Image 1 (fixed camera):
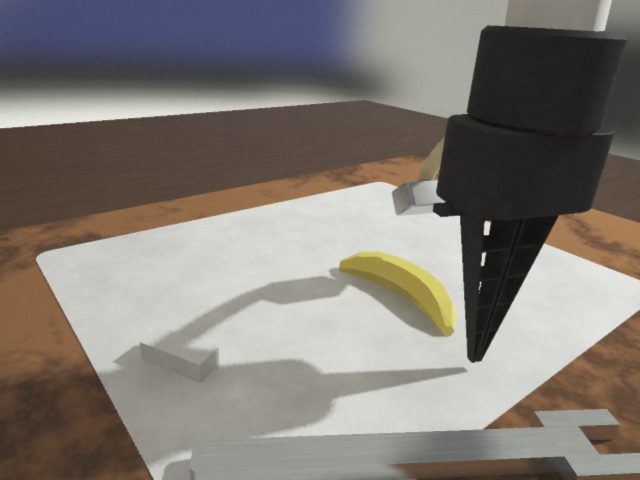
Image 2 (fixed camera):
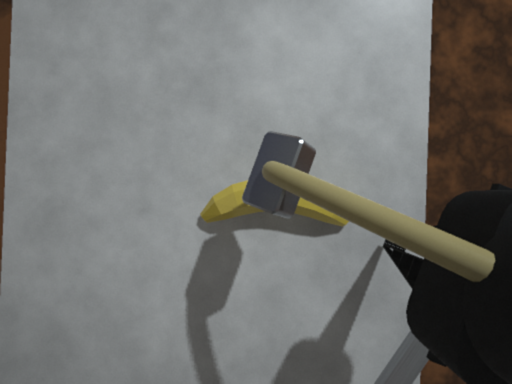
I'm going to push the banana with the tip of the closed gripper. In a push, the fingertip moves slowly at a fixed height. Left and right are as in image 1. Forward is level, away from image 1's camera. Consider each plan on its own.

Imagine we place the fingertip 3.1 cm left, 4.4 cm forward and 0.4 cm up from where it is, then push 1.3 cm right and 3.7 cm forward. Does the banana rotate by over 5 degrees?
Yes.

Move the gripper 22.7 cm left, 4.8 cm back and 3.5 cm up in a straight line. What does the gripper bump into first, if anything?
Nothing
